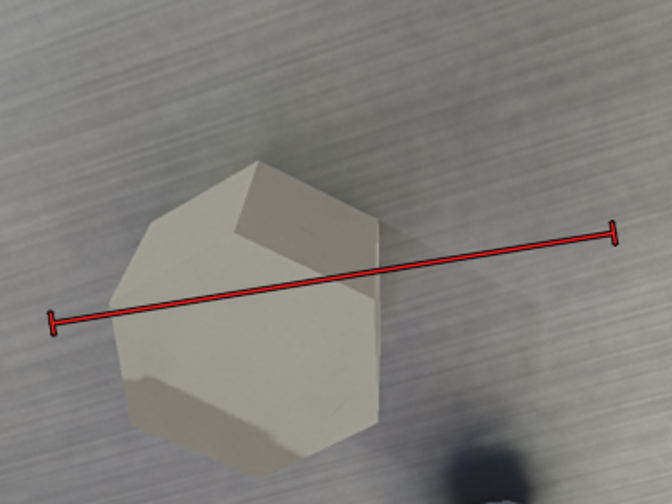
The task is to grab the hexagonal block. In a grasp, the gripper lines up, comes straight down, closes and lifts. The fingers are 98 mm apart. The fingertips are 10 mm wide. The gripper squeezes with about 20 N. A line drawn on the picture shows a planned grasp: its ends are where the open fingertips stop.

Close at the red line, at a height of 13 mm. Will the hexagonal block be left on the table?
No.
